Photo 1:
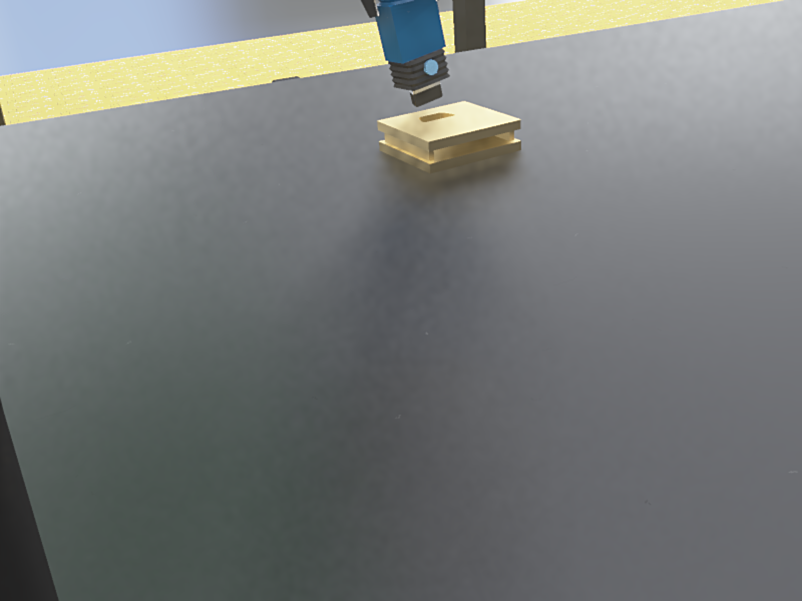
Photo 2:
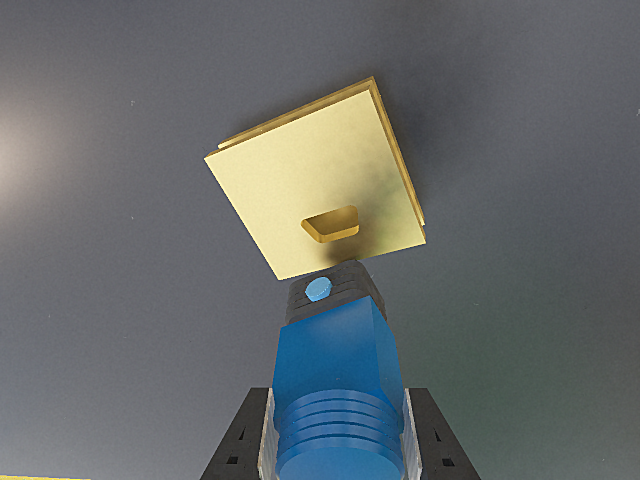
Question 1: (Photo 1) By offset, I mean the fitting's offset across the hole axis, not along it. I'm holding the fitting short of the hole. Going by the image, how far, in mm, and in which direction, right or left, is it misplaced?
4.6 mm, left
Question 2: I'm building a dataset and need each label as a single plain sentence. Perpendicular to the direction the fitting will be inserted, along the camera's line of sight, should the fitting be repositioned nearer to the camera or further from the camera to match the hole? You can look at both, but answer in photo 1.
It should be repositioned nearer to the camera.
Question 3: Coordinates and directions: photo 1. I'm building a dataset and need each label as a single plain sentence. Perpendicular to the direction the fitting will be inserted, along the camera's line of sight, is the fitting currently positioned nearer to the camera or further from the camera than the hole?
It is positioned further from the camera.
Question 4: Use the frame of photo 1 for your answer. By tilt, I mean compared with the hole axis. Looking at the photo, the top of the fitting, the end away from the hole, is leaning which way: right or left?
left
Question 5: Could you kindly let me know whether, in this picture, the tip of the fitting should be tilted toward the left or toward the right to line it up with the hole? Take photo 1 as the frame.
The tip should be tilted toward the left.
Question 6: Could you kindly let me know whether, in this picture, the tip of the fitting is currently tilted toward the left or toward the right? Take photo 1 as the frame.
The tip is tilted toward the right.
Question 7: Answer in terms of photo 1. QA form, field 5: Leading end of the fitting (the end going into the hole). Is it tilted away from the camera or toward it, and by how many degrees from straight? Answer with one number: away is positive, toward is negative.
2°
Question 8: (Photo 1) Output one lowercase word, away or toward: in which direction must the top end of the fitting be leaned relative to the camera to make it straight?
away
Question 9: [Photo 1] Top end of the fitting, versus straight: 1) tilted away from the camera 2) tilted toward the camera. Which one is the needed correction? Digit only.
1
